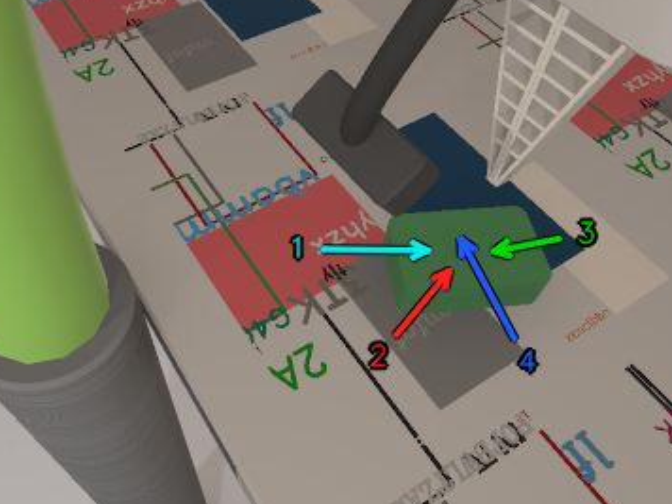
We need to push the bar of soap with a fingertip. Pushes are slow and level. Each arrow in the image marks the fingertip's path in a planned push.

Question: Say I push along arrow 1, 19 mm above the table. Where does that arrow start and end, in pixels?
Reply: From [323, 249] to [427, 250]

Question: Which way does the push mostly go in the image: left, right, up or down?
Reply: right

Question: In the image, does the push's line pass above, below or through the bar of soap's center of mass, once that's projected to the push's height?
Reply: Through it

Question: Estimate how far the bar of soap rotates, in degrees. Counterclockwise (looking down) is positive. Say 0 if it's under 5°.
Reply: 0
